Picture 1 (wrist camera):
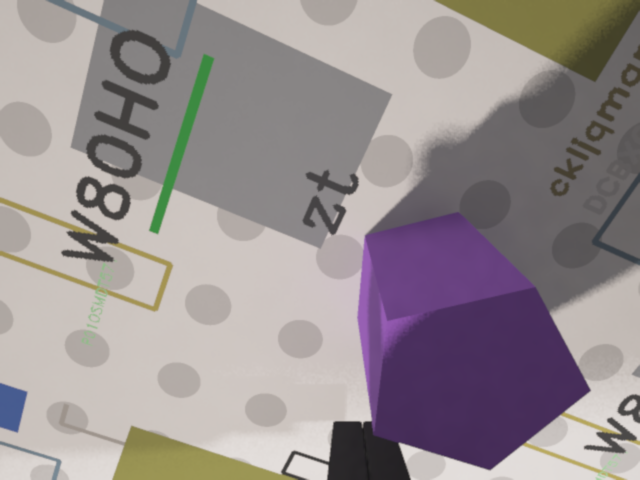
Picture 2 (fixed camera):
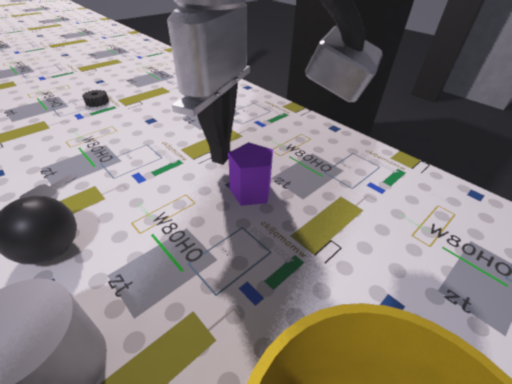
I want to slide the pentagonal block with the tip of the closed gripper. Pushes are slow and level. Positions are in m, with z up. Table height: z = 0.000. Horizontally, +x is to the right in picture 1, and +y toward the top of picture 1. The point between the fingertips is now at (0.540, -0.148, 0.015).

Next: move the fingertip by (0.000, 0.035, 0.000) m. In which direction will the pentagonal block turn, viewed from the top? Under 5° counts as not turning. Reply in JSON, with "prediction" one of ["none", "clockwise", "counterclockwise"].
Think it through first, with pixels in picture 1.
The push goes from (361, 440) to (367, 327).
In picture 1, it goes mostly up.
The center of mass is at (443, 322). Projected to the push's height, it's at (436, 308).
The push's line passes left of the center of mass.
Pushing up, left of the center of mass, turns it clockwise.
Answer: {"prediction": "clockwise"}

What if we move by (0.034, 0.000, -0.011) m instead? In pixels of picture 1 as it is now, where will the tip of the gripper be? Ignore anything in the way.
(474, 411)
